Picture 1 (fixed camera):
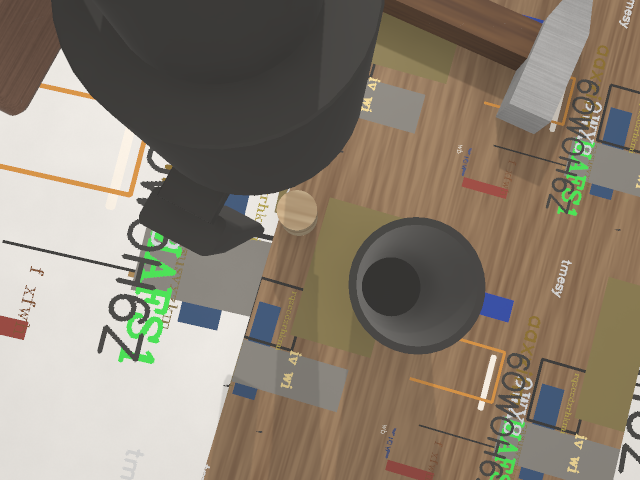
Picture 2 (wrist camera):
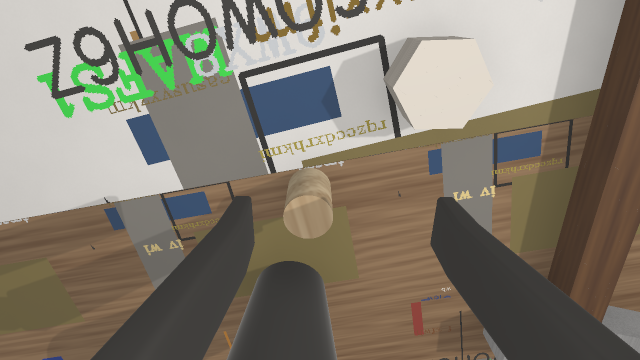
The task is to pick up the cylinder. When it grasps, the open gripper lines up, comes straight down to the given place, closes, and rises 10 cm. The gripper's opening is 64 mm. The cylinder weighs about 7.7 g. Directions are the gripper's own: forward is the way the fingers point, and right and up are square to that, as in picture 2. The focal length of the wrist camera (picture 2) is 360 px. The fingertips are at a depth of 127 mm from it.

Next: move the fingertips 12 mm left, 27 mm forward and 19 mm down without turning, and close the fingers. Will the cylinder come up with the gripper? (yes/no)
no

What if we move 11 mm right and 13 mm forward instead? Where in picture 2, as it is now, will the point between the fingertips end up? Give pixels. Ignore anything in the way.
[369, 204]

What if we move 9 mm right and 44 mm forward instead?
[356, 173]
